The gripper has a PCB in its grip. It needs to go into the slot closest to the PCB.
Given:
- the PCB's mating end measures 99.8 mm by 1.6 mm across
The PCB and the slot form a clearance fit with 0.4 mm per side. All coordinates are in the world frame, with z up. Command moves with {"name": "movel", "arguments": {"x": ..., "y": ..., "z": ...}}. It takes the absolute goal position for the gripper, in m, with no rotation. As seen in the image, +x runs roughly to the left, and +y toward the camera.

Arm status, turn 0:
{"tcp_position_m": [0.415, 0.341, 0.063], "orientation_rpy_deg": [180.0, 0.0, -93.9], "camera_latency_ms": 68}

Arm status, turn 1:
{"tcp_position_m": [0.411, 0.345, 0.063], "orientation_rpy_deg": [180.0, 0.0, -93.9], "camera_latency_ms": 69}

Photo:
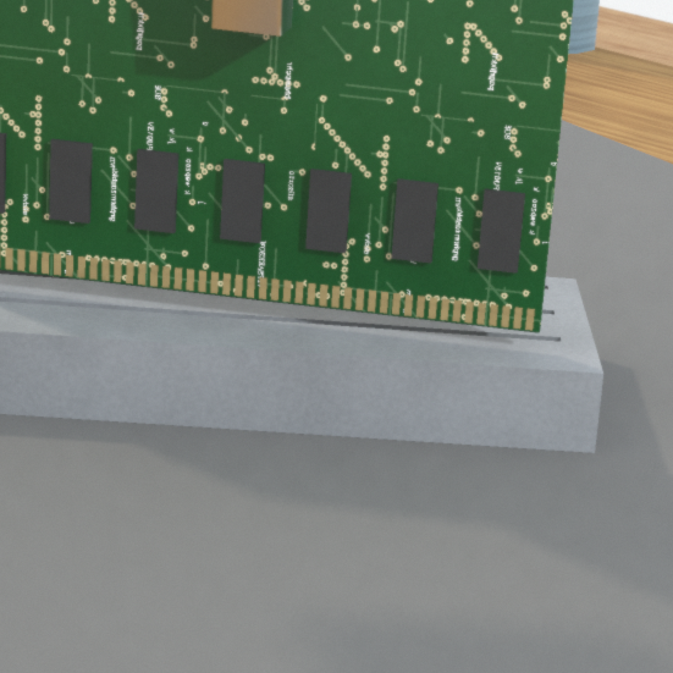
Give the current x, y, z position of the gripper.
[0.411, 0.345, 0.063]
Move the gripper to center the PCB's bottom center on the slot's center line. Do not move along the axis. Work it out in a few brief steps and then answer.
Now at [0.411, 0.345, 0.063]
Move by [-0.003, 0.000, 0.000]
x: 0.411 - 0.003 = 0.408
y: 0.345 + 0.000 = 0.345
z: 0.063 + 0.000 = 0.063
Final answer: {"name": "movel", "arguments": {"x": 0.408, "y": 0.345, "z": 0.063}}
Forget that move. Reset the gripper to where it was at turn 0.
{"name": "movel", "arguments": {"x": 0.415, "y": 0.341, "z": 0.063}}
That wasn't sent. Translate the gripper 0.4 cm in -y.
{"name": "movel", "arguments": {"x": 0.411, "y": 0.341, "z": 0.063}}
